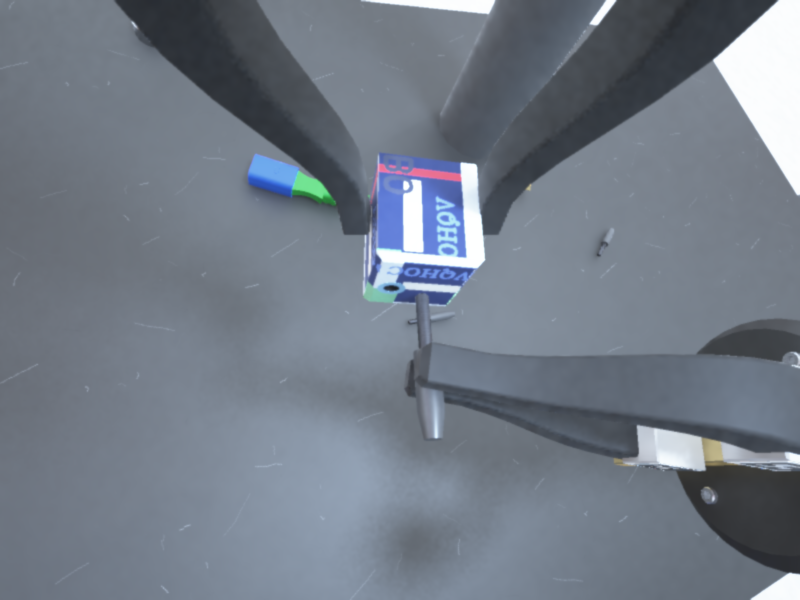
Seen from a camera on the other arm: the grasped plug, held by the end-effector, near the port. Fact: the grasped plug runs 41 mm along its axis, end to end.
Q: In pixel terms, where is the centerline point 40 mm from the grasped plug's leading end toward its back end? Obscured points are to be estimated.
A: (432, 433)

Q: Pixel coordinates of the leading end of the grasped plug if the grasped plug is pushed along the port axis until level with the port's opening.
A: (421, 294)

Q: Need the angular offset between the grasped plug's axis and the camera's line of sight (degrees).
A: 63 degrees

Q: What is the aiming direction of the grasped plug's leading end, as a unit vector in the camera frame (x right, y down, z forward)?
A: [-0.05, -0.89, 0.45]

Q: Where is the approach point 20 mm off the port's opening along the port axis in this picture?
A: (391, 355)

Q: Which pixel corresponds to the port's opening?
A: (391, 288)

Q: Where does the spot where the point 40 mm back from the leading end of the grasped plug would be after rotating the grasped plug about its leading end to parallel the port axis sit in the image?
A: (425, 435)

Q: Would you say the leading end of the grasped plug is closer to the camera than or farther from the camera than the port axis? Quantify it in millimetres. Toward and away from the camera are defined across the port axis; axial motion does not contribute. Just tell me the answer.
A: farther, 4.9 mm

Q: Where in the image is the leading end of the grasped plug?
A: (421, 295)

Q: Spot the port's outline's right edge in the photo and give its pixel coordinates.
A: (399, 288)

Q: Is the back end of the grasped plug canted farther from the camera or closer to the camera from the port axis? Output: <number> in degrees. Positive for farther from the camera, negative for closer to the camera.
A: -5

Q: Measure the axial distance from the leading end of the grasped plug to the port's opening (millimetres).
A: 0.3 mm

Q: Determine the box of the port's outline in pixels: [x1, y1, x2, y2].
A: [383, 284, 399, 291]
